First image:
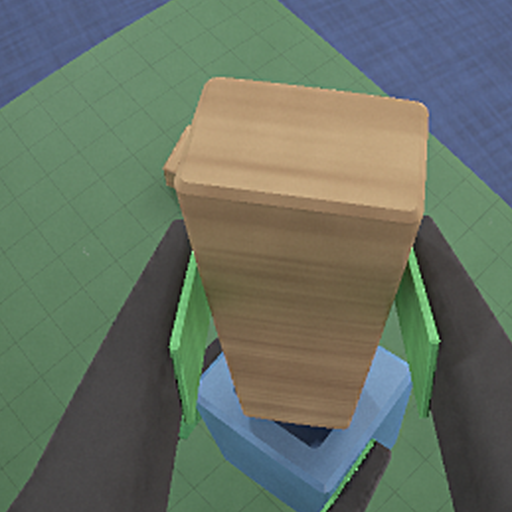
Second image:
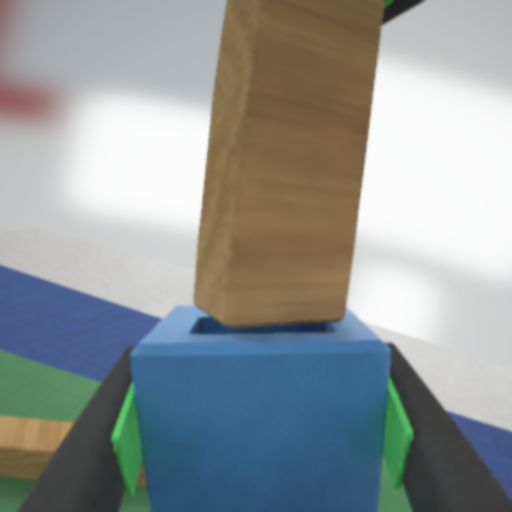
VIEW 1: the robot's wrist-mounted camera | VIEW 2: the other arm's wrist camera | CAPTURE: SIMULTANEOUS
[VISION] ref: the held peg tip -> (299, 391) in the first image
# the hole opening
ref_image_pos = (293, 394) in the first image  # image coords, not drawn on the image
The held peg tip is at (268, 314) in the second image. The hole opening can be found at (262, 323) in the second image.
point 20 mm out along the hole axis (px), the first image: (289, 367)
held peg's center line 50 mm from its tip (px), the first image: (300, 332)
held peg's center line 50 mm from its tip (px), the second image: (293, 100)
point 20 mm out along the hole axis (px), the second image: (261, 237)
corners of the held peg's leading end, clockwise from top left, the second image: (196, 307), (299, 303), (341, 321), (228, 328)
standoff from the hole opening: 2.0 mm
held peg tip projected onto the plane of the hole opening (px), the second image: (268, 322)
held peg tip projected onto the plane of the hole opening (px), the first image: (299, 394)

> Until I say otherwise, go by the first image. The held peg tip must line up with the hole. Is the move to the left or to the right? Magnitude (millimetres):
left, 2.0 mm

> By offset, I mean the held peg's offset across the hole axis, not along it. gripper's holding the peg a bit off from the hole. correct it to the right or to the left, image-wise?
to the left

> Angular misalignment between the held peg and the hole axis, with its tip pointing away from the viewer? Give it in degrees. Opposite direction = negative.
7

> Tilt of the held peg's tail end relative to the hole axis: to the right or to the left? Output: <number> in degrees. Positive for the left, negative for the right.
-2

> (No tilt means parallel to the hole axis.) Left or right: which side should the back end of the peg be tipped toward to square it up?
Left

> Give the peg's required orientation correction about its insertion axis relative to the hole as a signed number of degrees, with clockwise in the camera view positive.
29°

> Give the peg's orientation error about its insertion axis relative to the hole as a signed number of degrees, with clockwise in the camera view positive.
-29°

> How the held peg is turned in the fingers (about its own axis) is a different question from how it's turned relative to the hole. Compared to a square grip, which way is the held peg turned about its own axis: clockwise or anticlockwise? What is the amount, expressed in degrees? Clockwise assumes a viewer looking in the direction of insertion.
clockwise, 9°

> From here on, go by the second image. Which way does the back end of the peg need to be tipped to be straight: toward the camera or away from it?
The back end needs to be tipped away from the camera.

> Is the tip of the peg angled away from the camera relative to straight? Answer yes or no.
yes
